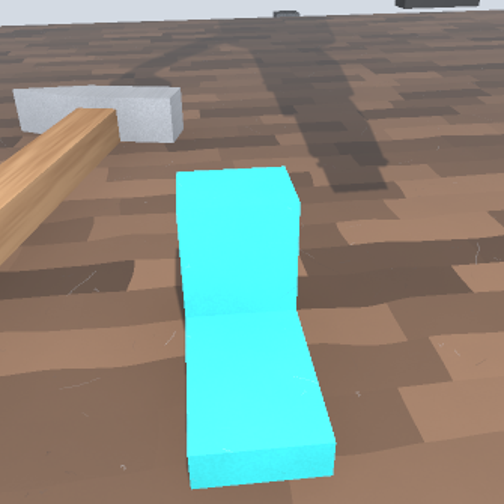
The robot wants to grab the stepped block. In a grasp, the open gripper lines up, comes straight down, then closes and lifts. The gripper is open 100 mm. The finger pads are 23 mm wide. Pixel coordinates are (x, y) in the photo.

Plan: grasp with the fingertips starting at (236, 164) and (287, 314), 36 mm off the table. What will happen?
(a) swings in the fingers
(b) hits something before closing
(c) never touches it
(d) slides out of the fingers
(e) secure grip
e
